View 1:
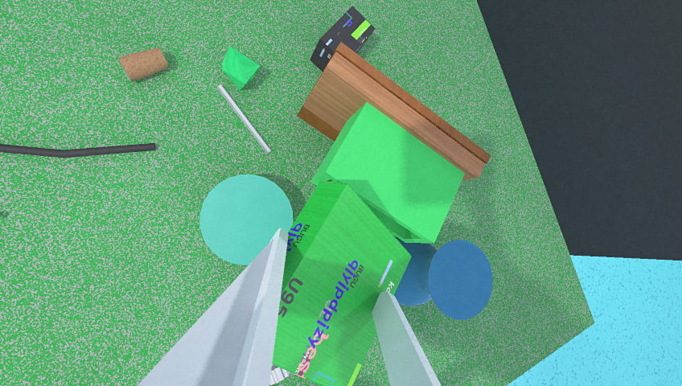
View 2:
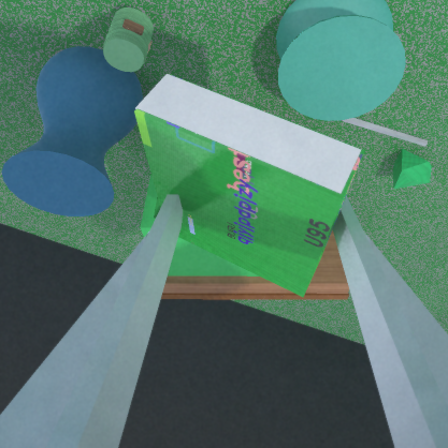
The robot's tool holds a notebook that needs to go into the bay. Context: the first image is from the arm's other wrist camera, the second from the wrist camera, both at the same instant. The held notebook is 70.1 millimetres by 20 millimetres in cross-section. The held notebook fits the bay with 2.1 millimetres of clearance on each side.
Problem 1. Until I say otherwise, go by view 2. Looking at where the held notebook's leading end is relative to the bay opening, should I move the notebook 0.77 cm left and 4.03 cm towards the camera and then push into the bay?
No. That move goes the wrong way. Swing the notebook's back end 2.1° left and 4.7° away from the camera, pivoting on its leading end. Turn it 26.2° counterclockwise, as seen from its back end. Shift the notebook 0.77 cm left and 4.03 cm away from the camera. Then slide it straight in.
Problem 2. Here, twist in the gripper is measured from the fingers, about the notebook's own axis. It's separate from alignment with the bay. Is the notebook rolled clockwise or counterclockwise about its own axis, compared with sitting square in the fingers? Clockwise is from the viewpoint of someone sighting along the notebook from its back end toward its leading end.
clockwise
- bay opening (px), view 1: [370, 211]
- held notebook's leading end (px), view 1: [369, 220]
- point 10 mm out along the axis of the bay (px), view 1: [363, 224]
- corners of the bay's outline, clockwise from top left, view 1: [320, 185], [330, 179], [421, 238], [403, 238]
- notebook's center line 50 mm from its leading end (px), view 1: [324, 303]
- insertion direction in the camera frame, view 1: [0.47, -0.84, 0.28]
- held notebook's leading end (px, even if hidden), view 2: [242, 246]
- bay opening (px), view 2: [223, 200]
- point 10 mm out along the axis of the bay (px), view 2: [222, 188]
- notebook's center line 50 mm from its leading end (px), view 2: [245, 186]
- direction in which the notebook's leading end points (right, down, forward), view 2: [-0.04, 0.55, 0.84]
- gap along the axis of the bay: 1.66 cm
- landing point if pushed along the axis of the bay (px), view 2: [243, 263]
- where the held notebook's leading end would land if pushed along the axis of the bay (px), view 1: [382, 195]
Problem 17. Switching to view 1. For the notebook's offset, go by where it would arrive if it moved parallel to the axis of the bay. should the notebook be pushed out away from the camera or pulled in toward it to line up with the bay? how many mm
pushed out away from the camera, 41.0 mm
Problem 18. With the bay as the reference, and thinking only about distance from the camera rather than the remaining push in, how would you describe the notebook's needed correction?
Further from the camera
